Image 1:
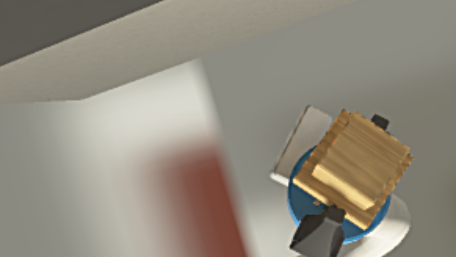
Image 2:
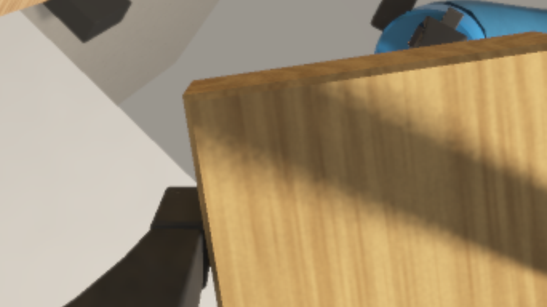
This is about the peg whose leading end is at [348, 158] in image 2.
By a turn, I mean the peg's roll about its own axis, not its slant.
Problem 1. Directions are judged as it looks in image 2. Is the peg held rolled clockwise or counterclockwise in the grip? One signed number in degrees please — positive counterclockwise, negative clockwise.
8.7
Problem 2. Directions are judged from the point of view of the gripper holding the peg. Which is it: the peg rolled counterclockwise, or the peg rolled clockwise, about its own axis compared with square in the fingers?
Counterclockwise
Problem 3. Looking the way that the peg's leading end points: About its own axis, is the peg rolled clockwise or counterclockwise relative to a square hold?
Counterclockwise
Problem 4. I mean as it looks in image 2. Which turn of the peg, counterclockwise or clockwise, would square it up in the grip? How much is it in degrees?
8.7° clockwise
